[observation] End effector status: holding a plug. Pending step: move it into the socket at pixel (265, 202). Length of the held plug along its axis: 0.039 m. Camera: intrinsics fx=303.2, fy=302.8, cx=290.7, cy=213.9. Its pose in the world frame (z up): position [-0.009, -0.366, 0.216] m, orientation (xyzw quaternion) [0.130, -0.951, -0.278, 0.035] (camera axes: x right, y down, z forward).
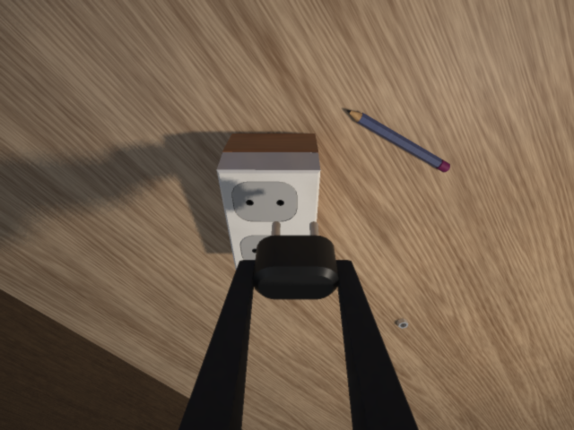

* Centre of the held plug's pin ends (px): (294, 223)
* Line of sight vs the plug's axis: 43°
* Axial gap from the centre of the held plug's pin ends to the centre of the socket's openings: 33.1 mm
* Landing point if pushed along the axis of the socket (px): (294, 185)
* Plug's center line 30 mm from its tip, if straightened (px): (295, 270)
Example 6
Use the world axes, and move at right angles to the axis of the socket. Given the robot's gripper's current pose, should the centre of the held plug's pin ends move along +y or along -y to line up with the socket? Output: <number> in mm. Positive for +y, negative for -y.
17.3
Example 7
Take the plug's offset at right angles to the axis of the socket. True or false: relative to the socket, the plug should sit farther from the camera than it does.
True
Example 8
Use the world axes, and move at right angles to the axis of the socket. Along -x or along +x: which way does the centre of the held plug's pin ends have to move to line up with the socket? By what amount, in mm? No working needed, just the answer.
+x, 14.3 mm
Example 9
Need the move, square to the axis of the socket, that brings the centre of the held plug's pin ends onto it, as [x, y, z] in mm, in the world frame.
[14.3, 17.3, -2.0]
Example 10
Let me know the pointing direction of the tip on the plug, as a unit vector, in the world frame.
[0.05, -0.15, -0.99]
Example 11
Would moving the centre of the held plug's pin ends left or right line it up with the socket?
Left
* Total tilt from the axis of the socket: 0°
